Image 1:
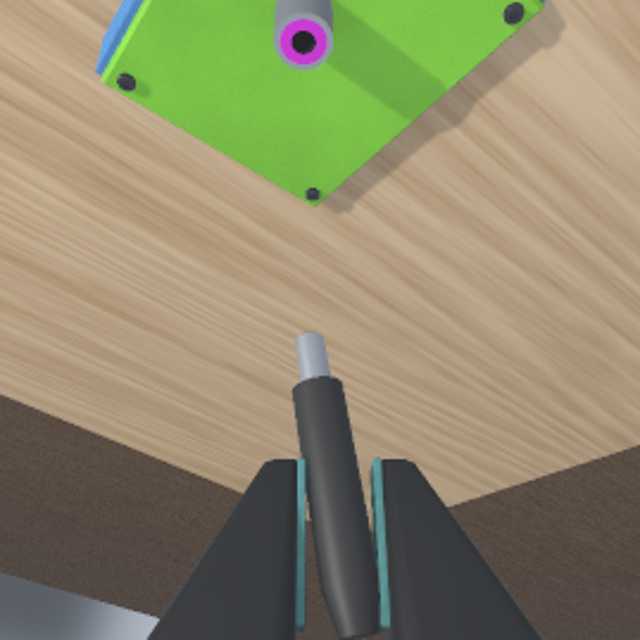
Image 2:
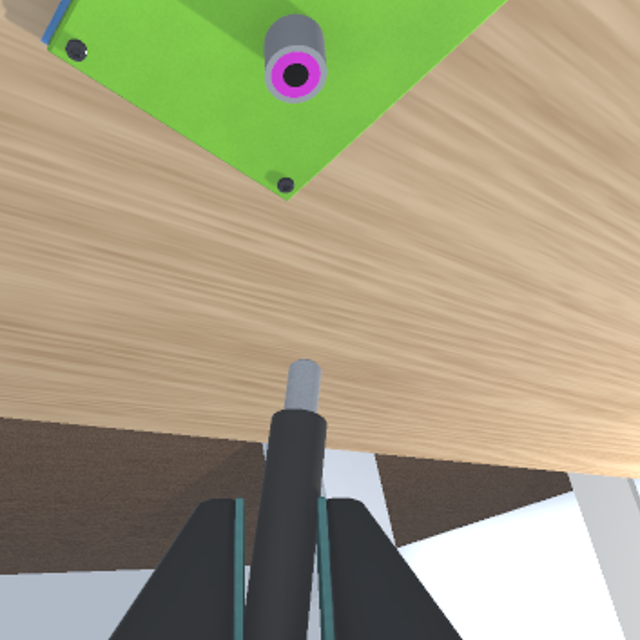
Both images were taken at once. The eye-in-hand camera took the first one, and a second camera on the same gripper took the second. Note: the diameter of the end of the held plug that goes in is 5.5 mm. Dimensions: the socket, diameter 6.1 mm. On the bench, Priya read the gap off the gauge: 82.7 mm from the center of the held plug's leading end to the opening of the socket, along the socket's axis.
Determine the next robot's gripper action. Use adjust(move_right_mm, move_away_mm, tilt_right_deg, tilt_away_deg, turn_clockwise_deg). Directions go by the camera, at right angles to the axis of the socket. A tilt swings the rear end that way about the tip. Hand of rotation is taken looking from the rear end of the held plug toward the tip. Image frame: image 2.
adjust(1.0, 3.0, 8, 0, 0)
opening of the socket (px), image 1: (303, 42)
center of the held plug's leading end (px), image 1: (308, 337)
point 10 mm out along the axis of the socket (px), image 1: (303, 69)
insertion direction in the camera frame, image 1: [0.00, -0.89, 0.46]
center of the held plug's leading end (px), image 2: (305, 365)
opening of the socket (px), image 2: (295, 75)
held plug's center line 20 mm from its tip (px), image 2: (293, 473)
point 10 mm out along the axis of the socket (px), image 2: (297, 102)
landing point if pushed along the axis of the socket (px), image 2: (290, 63)
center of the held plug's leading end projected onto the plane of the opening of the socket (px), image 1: (308, 53)

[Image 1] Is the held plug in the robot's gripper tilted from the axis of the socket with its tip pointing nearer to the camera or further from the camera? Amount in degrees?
1° further
